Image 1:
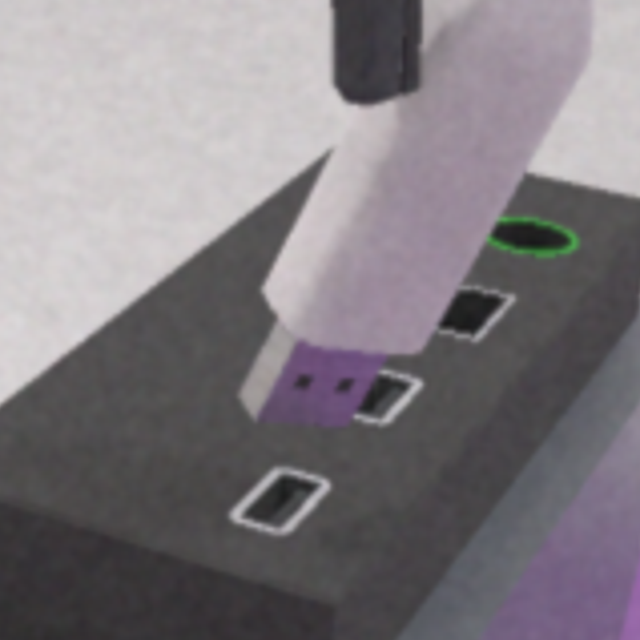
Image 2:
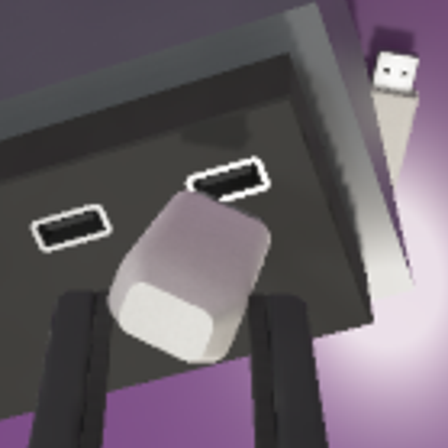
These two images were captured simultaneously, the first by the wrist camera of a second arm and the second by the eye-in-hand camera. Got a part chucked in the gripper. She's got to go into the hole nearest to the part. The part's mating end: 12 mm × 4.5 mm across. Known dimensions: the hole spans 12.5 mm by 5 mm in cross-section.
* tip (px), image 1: (292, 412)
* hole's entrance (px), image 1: (281, 500)
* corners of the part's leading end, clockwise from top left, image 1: (237, 395), (329, 402), (347, 429), (253, 422)
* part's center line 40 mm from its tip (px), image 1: (470, 84)
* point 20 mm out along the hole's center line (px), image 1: (304, 331)
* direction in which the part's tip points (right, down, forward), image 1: [-0.34, 0.71, 0.62]
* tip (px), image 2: (226, 215)
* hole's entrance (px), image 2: (227, 182)
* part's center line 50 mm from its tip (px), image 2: (169, 314)
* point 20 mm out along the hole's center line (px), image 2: (224, 246)
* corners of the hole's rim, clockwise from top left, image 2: (190, 180), (255, 161), (264, 185), (199, 203)
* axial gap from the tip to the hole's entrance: 0.0106 m
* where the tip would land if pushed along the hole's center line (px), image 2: (227, 183)
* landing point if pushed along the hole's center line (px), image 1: (280, 499)
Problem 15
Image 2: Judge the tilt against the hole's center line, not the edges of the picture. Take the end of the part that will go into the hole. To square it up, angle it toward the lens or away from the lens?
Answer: Toward the lens
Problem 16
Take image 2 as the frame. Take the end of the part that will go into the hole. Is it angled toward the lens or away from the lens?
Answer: Away from the lens
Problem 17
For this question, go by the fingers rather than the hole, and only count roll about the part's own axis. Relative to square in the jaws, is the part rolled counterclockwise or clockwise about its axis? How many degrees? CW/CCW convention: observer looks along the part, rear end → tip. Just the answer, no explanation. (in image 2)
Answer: clockwise, 21.0°
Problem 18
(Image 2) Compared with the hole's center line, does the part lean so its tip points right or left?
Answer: right
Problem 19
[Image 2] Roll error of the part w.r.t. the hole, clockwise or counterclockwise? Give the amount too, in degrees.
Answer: clockwise, 39.8°
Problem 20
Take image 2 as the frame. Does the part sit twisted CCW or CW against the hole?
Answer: It sits twisted 39.8° CW.
